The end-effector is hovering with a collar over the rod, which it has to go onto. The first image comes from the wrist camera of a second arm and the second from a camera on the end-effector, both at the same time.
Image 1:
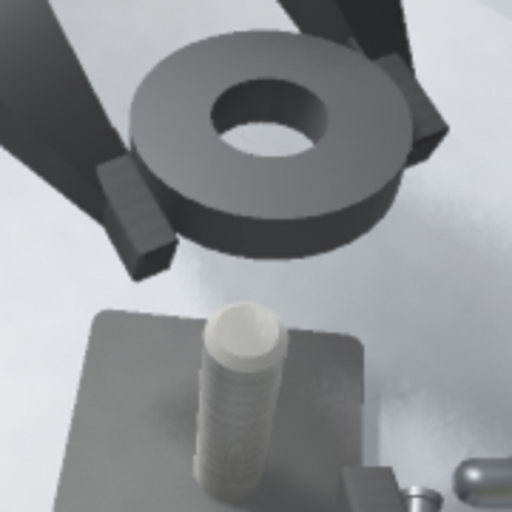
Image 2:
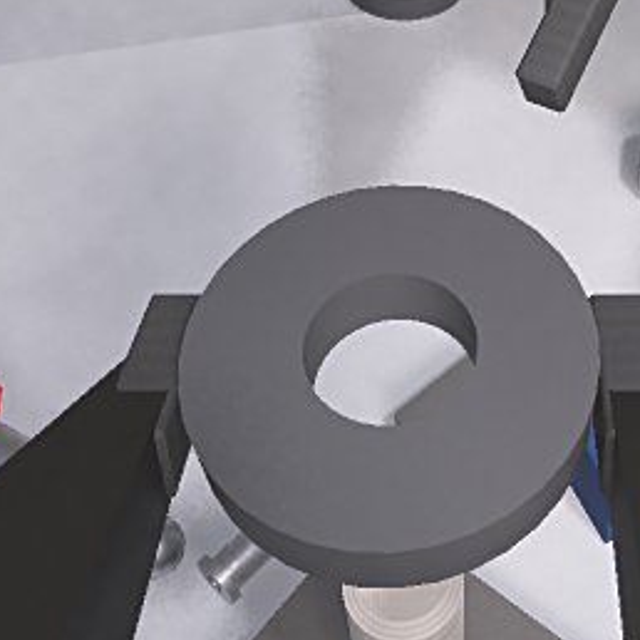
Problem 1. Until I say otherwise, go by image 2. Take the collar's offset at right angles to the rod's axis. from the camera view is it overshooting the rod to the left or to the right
to the right

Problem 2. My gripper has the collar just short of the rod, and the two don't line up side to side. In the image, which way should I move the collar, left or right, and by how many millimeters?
Left, 0.9 mm

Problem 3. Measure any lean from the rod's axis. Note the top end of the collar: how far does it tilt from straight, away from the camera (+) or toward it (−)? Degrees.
-2°

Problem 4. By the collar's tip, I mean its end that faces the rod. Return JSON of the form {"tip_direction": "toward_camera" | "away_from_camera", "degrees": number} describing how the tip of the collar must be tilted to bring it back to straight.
{"tip_direction": "toward_camera", "degrees": 2}

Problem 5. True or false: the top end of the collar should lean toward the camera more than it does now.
False
